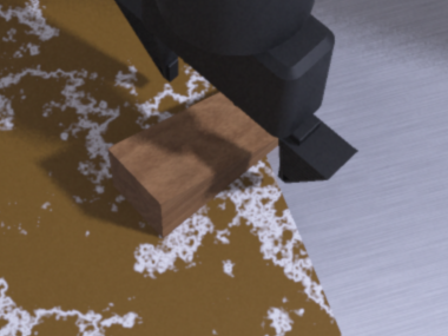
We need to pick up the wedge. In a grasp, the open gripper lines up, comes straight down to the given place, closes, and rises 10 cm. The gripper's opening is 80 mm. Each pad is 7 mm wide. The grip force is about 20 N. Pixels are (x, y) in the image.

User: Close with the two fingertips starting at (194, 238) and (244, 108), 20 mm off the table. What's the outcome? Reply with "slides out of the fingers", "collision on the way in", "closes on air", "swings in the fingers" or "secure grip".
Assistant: slides out of the fingers
